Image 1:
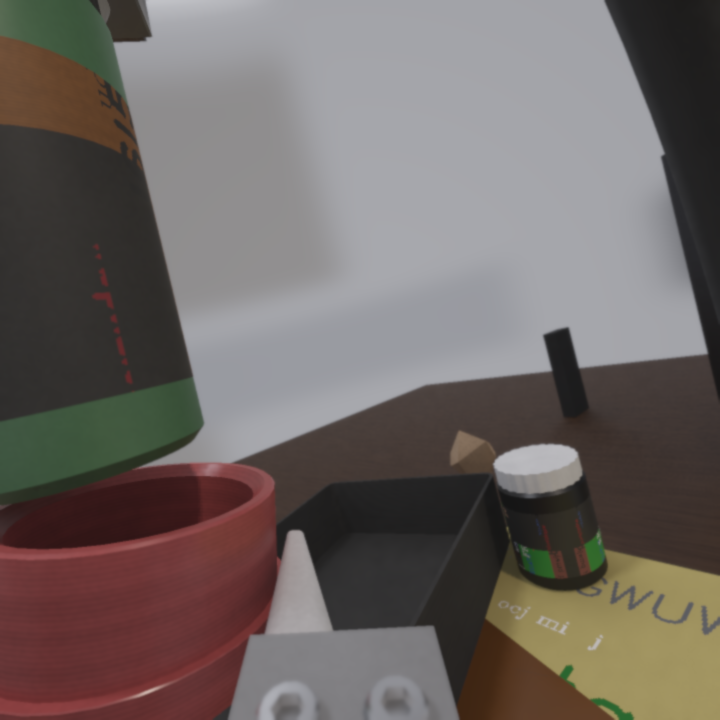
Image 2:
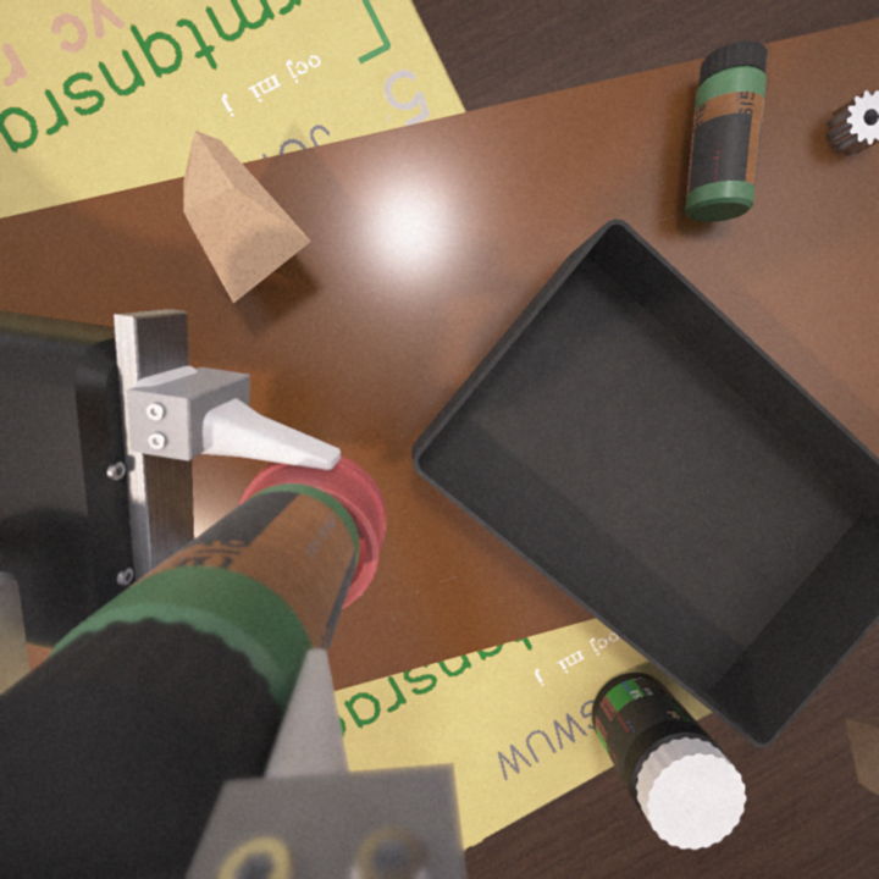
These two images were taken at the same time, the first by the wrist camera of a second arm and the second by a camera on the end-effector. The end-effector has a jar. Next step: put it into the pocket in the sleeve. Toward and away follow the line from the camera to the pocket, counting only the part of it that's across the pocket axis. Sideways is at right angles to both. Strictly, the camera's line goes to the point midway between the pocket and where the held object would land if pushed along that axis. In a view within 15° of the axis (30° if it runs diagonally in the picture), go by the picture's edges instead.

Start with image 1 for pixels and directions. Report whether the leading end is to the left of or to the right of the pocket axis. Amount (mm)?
left, 6.3 mm
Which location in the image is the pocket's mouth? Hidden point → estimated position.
(143, 494)
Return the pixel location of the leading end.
(97, 463)
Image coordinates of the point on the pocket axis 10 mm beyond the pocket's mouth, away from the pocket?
(141, 433)
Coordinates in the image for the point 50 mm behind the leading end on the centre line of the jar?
(16, 152)
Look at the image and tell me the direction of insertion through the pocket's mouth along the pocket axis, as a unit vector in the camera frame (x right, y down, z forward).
[0.03, 1.00, 0.00]
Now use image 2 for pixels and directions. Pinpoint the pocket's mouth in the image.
(302, 555)
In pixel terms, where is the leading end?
(295, 544)
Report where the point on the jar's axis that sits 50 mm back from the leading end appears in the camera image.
(219, 649)
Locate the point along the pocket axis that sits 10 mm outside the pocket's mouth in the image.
(294, 575)
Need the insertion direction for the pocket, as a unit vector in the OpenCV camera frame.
[-0.07, -0.32, 0.95]
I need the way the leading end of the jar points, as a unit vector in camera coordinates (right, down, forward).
[-0.03, -0.14, 0.99]
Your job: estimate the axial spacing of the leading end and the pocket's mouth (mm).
5.6 mm
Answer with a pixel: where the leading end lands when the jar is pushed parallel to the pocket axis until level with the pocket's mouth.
(299, 534)
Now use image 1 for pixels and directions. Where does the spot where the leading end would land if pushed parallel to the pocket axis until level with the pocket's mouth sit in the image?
(98, 497)
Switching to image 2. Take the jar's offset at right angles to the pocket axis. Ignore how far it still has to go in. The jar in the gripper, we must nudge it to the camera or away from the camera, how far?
Away from the camera, 6.2 mm.
